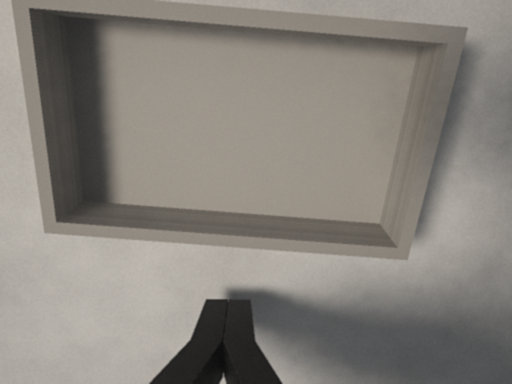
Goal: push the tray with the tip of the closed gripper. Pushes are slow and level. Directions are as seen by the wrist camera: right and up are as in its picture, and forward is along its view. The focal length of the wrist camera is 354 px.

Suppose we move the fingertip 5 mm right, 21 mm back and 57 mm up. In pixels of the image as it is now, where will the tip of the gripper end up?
[238, 155]

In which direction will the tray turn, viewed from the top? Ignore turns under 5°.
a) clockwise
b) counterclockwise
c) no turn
c
